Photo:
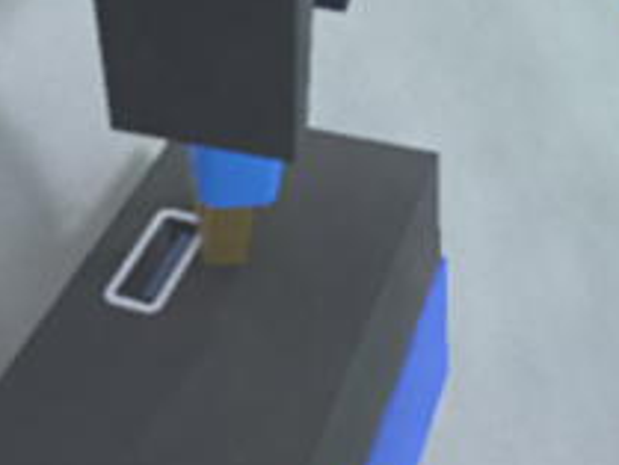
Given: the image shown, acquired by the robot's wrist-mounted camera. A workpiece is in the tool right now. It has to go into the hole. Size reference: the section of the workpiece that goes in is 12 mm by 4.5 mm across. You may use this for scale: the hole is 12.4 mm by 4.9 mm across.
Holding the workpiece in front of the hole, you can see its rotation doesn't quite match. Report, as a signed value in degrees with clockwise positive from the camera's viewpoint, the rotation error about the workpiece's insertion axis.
-33.2 degrees
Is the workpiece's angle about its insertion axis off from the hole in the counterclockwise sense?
Yes.
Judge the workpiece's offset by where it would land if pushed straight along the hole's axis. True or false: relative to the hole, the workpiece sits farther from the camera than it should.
True
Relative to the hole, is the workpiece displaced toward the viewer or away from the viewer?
Away from the viewer
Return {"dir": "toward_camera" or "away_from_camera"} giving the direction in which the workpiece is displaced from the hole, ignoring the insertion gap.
{"dir": "away_from_camera"}
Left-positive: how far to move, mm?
7.0 mm
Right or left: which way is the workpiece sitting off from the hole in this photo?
right
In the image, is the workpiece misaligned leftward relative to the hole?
No
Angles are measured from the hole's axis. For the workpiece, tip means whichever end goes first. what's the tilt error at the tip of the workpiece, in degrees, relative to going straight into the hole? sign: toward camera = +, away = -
-6.8°
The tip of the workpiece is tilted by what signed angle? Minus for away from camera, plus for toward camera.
-6.8°
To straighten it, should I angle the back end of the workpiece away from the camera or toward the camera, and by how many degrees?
Away from the camera, 6.8 degrees
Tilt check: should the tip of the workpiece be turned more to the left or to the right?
right
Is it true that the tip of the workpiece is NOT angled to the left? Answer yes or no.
no
